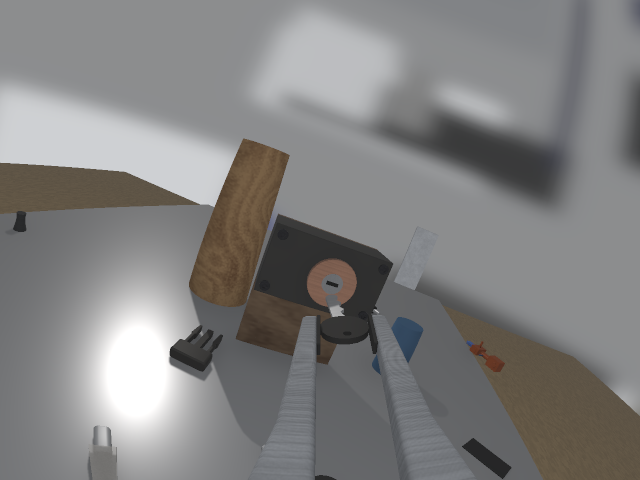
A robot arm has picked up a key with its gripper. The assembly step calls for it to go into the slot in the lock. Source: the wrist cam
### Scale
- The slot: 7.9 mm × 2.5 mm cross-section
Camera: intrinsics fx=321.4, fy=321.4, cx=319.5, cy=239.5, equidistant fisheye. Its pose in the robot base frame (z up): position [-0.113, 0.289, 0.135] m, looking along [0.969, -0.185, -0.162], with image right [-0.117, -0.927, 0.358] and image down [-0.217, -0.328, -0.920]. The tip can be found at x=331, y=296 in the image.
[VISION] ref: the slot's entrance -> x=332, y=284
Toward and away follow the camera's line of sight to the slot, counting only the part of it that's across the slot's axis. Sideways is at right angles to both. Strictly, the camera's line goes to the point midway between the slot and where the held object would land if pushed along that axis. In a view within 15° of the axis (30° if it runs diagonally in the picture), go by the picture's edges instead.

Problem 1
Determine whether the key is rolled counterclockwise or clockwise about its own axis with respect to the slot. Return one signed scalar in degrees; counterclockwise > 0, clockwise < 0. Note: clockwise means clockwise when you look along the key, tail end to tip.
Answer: 22

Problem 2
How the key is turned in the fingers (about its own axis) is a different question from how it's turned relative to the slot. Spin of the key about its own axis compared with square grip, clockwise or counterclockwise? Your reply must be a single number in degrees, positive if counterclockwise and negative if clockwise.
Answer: 1

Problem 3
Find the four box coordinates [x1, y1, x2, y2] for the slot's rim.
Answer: [325, 280, 338, 287]

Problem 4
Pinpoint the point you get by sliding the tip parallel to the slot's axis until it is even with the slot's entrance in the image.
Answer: x=328, y=289

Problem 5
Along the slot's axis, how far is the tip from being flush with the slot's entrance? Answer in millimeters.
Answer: 11 mm

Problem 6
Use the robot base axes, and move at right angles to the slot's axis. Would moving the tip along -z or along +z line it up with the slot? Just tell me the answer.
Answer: +z

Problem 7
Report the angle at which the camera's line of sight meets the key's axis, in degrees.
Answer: 24°

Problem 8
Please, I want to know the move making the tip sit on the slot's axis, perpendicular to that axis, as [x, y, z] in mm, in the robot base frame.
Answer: [0.0, -1.0, 4.0]

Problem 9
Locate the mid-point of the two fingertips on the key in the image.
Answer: x=344, y=320

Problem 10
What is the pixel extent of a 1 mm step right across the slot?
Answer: 1.6

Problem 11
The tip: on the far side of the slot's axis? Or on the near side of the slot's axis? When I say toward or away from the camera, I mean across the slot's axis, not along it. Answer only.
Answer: Far side

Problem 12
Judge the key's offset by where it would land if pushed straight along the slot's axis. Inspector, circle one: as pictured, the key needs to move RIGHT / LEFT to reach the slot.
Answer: Right

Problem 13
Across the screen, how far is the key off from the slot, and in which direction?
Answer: 3 mm to the left

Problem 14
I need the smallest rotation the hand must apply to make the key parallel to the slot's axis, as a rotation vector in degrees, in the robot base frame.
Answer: [0, 0, 0]

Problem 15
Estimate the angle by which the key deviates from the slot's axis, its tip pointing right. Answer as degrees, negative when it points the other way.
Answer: 0

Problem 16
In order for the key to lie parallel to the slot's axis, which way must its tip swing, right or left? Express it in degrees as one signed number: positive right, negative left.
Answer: 0

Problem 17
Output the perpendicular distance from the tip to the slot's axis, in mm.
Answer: 4 mm
